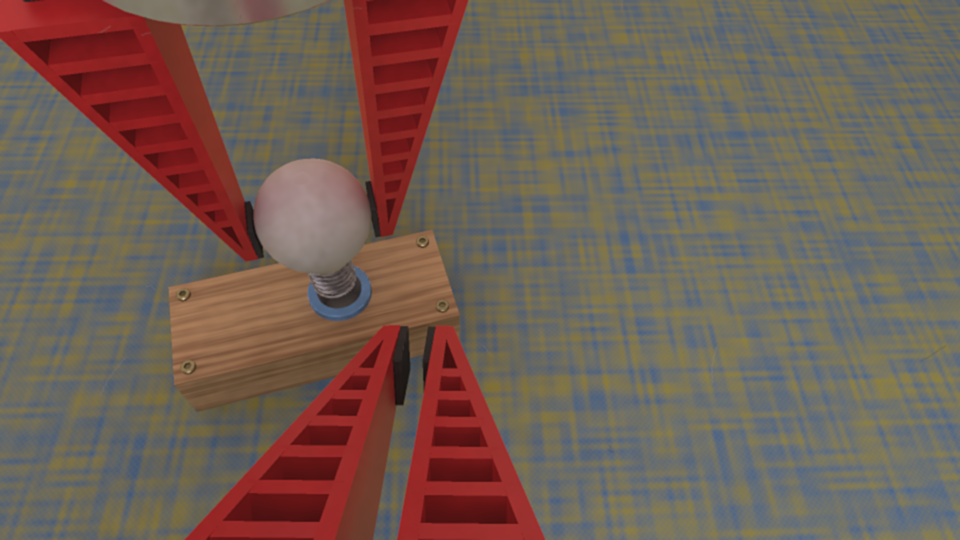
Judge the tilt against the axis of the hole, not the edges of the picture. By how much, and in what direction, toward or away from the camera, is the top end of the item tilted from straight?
1.6° away from the camera
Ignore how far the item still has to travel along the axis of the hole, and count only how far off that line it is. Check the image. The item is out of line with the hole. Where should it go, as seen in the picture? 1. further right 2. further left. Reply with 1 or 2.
1
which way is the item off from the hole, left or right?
left
